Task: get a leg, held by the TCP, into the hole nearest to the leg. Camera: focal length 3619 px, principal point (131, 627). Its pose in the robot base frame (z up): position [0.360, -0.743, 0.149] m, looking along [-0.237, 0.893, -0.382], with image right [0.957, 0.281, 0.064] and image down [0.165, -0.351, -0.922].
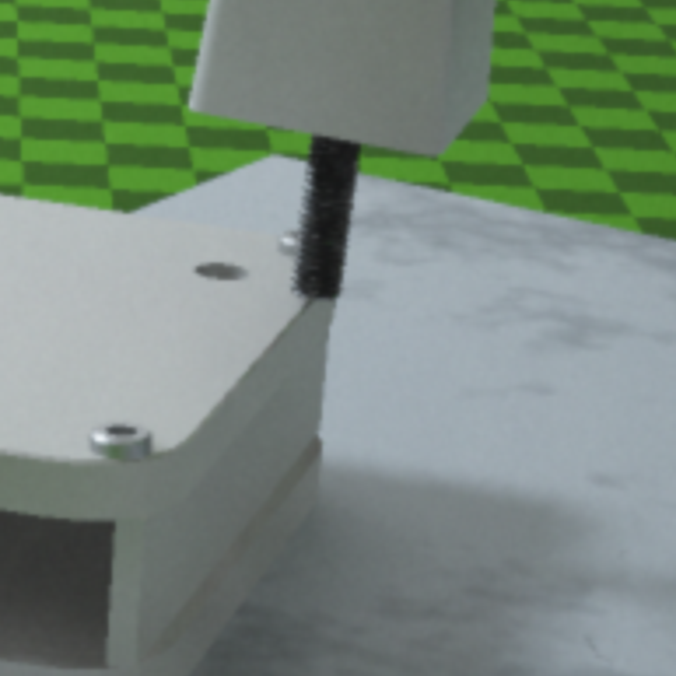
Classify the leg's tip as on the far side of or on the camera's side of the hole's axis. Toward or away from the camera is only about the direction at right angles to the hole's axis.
camera's side

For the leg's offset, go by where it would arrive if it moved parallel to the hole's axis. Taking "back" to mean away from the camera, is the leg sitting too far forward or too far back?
too far forward

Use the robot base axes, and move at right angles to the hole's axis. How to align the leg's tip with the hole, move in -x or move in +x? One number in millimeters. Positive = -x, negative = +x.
12.4

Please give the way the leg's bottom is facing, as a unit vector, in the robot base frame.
[-0.05, 0.02, -1.00]

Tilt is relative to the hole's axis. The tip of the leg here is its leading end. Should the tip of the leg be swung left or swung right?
It should be swung right.

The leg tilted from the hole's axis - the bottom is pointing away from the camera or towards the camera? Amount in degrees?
away, 2°

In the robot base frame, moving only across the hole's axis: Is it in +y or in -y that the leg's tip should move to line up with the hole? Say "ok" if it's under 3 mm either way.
+y
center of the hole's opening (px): (222, 271)
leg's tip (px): (315, 293)
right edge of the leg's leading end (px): (340, 296)
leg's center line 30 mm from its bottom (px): (350, 33)
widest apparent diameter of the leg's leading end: 51 px
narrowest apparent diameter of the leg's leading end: 17 px
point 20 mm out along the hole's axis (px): (235, 101)
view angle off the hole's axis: 73°
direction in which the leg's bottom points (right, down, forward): [-0.11, 0.91, 0.41]
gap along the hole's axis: 1.0 mm
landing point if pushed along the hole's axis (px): (314, 301)
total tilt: 3°
